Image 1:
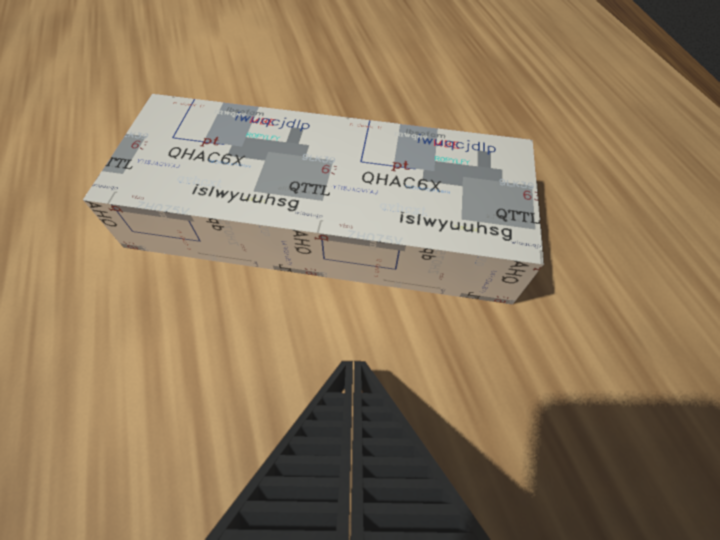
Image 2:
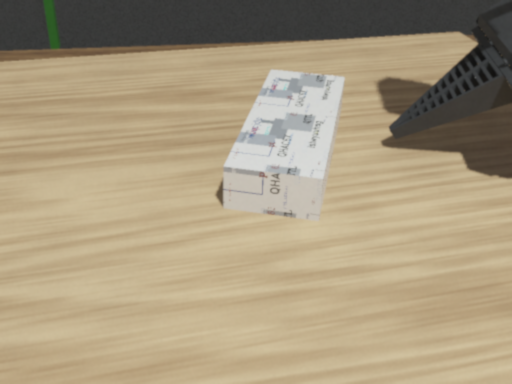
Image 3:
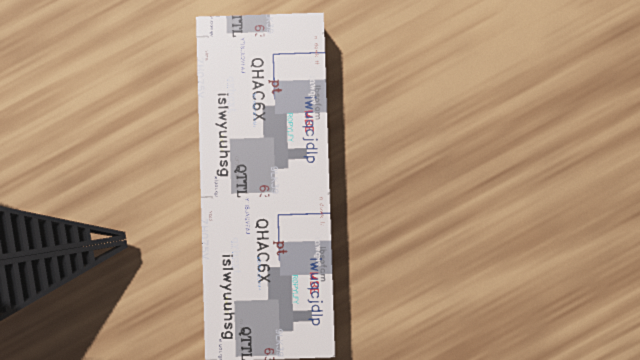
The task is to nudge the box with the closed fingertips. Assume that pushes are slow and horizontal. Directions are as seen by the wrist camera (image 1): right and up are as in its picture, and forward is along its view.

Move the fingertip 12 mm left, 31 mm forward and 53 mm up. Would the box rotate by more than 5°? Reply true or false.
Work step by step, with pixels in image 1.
The push goes from [353, 371] to [322, 210].
In image 1, it goes mostly up.
The center of mass is at [324, 194].
The push's line passes through the center of mass.
Pushing up, through the center of mass, slides it with almost no turn.
Answer: false
